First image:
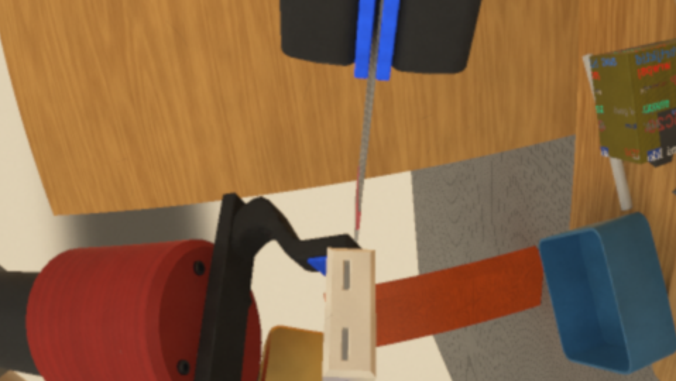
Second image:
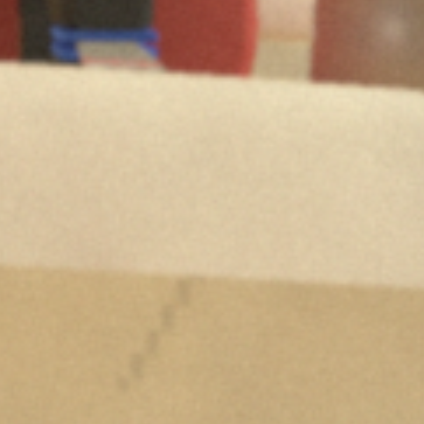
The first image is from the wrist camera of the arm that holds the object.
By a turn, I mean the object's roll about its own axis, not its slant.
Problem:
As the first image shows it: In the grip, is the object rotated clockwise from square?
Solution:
no

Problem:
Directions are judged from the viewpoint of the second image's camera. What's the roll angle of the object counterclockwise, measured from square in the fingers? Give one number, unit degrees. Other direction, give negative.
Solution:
-4.0

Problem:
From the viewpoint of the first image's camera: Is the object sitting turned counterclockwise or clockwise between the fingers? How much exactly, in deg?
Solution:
counterclockwise, 4.0°

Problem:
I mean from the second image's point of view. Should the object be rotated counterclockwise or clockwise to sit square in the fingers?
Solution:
counterclockwise
